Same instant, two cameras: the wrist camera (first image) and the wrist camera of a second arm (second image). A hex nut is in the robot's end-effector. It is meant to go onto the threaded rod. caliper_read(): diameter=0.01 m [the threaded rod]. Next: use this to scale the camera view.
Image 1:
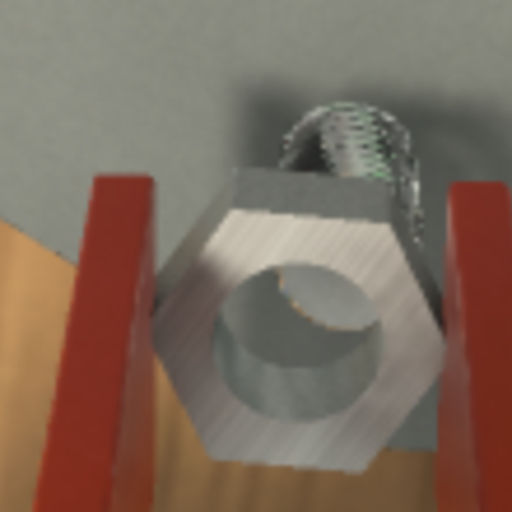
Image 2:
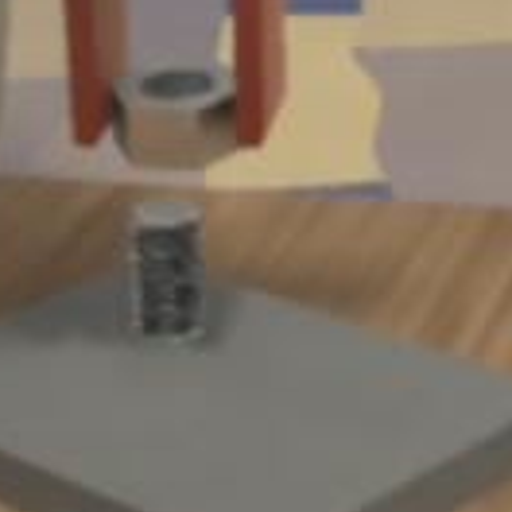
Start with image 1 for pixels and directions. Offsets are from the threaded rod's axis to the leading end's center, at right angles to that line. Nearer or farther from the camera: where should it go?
farther
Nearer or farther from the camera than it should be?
nearer
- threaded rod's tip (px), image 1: (349, 266)
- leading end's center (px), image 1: (300, 292)
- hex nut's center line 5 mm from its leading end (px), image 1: (299, 322)
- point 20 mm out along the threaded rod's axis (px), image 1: (352, 407)
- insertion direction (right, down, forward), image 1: [0.00, -0.41, 0.91]
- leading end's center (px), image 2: (180, 145)
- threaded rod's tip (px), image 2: (163, 210)
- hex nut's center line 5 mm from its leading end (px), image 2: (178, 109)
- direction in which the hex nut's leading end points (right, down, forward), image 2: [0.09, 0.81, 0.58]
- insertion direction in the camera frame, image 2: [0.08, 0.86, 0.51]
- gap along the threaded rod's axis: 10 mm
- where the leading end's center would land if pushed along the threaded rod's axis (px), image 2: (183, 218)
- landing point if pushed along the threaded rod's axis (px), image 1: (301, 226)
